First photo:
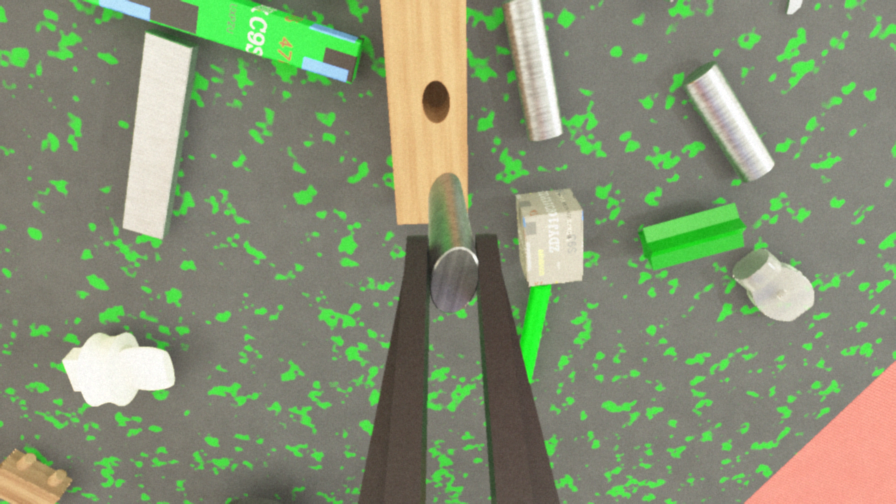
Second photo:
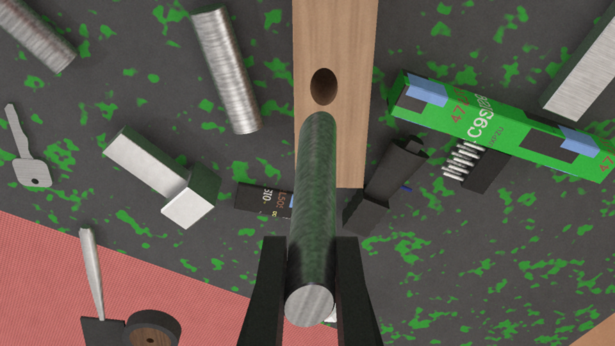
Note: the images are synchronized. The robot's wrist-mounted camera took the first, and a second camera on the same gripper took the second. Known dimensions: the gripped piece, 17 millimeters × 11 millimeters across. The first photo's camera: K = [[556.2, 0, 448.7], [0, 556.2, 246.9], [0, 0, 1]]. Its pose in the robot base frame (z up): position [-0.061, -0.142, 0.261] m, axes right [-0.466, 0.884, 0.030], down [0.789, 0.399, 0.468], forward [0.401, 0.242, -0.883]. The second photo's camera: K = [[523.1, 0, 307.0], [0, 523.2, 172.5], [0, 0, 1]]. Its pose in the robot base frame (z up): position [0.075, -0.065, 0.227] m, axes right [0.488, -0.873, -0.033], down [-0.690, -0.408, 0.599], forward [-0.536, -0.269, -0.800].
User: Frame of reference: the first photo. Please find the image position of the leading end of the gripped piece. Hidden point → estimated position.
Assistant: [445, 196]
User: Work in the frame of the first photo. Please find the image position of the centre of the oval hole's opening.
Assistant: [436, 102]
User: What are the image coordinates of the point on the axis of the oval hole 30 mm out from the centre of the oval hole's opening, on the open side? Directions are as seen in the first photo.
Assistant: [436, 121]
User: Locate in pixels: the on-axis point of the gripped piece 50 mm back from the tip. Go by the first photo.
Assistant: [452, 259]
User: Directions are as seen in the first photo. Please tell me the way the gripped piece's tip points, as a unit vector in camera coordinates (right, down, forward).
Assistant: [-0.04, -0.39, 0.92]
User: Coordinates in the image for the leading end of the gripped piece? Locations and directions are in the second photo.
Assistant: [317, 132]
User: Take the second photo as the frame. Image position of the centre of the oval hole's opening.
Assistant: [323, 87]
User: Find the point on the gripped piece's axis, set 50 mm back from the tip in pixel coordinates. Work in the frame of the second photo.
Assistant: [310, 262]
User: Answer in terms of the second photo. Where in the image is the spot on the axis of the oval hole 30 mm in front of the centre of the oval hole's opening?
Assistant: [323, 125]
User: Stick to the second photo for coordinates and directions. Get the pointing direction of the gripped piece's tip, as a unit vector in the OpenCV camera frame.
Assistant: [0.05, -0.66, 0.75]
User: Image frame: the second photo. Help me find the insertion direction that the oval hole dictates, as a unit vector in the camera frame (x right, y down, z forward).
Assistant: [0.03, -0.60, 0.80]
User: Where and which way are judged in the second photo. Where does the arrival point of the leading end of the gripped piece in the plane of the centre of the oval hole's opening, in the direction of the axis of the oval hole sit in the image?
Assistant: [320, 50]
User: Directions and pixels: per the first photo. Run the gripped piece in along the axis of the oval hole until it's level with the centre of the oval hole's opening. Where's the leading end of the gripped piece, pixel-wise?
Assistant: [441, 140]
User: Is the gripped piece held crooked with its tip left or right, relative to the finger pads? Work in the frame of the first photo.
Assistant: Left
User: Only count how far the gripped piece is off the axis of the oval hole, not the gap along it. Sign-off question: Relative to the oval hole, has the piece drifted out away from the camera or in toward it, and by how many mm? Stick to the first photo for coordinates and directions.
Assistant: Out away from the camera, 16.4 mm
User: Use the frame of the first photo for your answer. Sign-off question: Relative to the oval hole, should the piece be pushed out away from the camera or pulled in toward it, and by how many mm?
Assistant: In toward the camera, 16.4 mm
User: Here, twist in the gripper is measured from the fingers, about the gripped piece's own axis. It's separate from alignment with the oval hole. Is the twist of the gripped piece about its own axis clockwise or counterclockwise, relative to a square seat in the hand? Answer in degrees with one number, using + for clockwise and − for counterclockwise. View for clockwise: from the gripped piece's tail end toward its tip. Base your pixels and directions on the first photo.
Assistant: 14
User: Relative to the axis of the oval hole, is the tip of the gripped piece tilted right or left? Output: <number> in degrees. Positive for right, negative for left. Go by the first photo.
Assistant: -1
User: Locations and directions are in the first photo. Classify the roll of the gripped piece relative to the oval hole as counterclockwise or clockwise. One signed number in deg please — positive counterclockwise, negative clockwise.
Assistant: -14
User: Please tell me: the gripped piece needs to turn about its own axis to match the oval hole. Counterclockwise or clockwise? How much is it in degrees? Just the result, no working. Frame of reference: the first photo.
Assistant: Counterclockwise, 14°
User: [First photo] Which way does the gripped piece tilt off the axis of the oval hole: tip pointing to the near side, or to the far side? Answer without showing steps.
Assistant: Far side
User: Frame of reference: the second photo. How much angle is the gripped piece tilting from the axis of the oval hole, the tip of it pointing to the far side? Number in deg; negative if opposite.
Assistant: -5
